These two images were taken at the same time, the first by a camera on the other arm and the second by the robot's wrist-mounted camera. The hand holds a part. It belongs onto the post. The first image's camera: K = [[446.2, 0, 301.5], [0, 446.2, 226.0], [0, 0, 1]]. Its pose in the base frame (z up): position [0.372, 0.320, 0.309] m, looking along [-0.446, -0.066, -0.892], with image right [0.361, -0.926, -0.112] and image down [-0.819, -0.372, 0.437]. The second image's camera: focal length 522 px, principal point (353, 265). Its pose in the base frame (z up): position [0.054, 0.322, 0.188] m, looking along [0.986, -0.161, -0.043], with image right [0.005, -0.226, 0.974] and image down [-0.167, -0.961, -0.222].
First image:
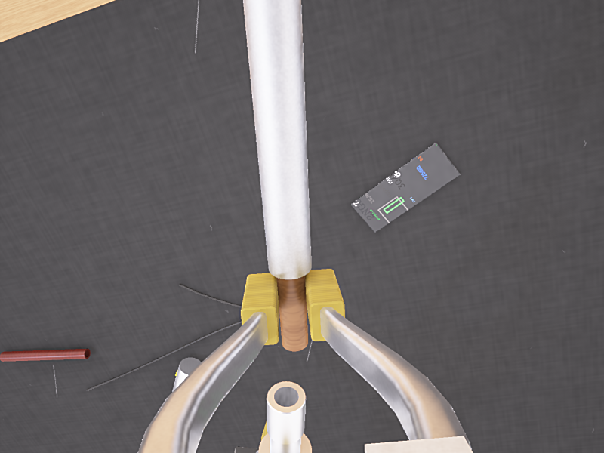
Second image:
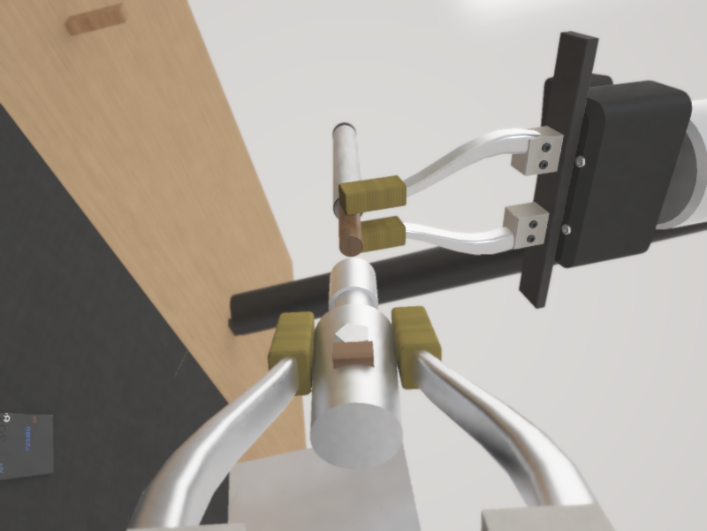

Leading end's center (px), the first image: (286, 396)
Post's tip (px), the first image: (295, 341)
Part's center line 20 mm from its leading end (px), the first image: (285, 428)
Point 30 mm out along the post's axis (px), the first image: (298, 397)
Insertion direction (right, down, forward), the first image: [-0.04, -0.88, -0.48]
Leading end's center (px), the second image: (352, 277)
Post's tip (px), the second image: (351, 246)
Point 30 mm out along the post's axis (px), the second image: (353, 290)
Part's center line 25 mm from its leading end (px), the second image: (353, 318)
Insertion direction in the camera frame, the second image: [-0.03, -0.55, 0.84]
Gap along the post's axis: 29 mm
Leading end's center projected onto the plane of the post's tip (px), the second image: (350, 236)
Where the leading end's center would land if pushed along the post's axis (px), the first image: (281, 342)
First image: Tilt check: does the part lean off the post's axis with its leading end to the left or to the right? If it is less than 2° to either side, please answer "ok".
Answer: Right
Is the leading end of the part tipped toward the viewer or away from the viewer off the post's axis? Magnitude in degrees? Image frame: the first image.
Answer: 1° toward
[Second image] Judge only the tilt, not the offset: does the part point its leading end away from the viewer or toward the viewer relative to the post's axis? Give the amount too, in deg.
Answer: 4° away
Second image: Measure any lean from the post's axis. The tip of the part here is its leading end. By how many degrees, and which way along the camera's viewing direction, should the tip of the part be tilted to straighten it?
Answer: 4° toward the camera
